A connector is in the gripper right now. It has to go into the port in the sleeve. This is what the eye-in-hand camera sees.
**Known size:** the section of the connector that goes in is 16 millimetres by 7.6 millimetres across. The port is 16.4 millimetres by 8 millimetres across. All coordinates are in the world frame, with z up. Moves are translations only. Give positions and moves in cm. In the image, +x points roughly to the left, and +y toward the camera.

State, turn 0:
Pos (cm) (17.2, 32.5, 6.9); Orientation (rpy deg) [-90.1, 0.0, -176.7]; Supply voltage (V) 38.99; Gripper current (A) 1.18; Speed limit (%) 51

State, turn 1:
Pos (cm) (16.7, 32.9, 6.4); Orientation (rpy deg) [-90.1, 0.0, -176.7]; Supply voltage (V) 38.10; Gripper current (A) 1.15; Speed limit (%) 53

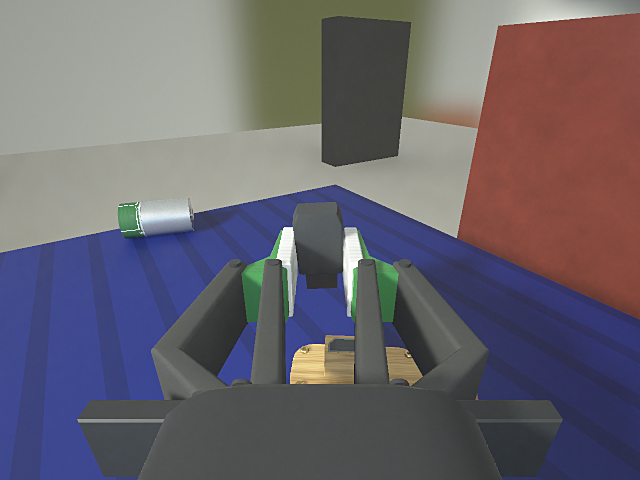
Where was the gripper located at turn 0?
(17.2, 32.5, 6.9)
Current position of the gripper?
(16.7, 32.9, 6.4)
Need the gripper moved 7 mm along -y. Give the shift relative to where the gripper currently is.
(0.0, -0.7, 0.0)
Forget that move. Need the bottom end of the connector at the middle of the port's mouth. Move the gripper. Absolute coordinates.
(15.4, 35.5, 4.6)
